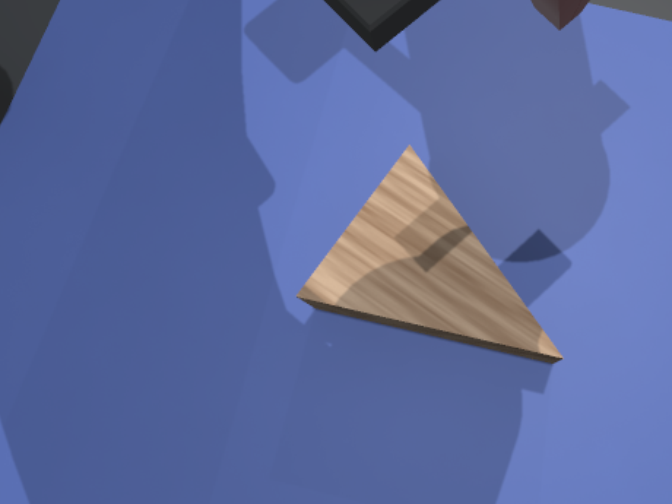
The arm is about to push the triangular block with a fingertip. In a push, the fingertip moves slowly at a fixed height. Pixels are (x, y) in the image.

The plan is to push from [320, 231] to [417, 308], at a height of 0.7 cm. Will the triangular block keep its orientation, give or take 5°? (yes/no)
no
